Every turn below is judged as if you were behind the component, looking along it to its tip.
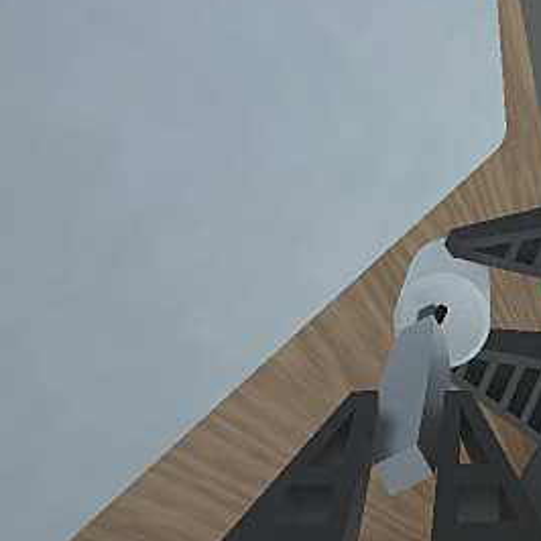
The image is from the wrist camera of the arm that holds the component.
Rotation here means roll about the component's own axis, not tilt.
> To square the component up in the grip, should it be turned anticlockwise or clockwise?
clockwise
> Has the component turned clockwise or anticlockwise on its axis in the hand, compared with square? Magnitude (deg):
anticlockwise, 27°
